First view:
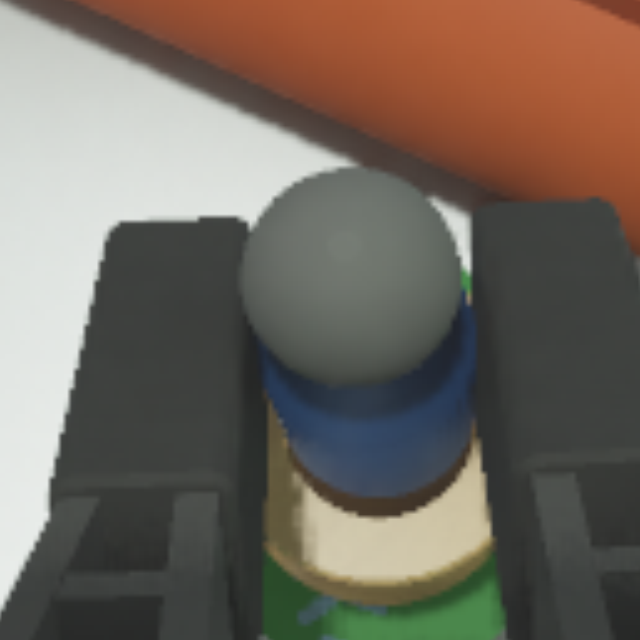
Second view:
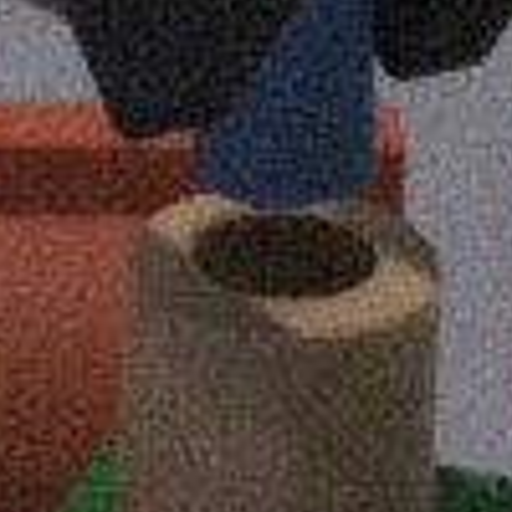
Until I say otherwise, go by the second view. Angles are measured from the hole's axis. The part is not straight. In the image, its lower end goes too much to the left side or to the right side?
right

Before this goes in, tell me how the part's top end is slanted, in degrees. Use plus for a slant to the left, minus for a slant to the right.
+4°
